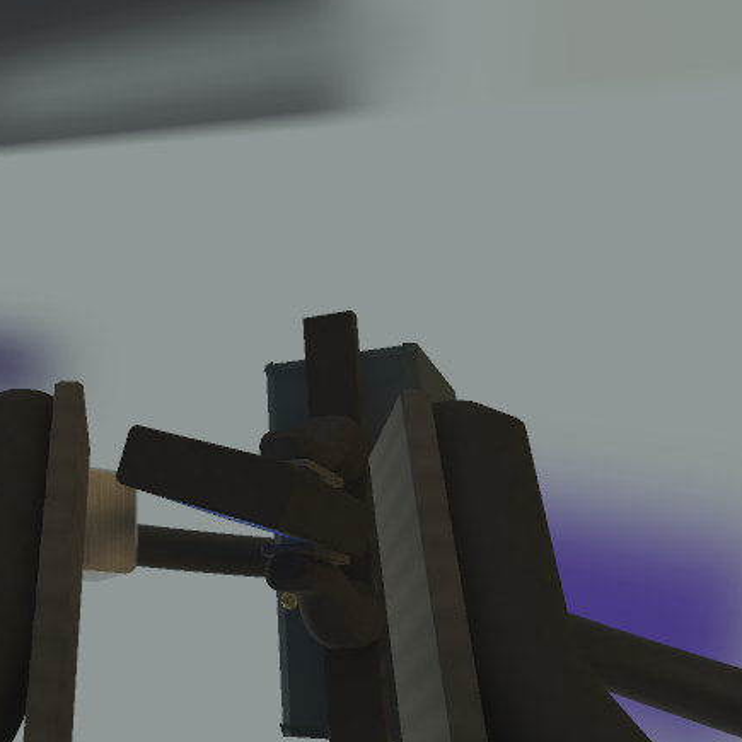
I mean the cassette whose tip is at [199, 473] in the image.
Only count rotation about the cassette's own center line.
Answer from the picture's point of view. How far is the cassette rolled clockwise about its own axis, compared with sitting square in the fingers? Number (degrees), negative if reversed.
+18

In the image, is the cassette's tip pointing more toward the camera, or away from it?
Toward

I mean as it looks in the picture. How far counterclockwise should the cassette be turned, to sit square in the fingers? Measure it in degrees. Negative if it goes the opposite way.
+18

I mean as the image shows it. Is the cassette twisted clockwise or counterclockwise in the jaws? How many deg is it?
18° clockwise
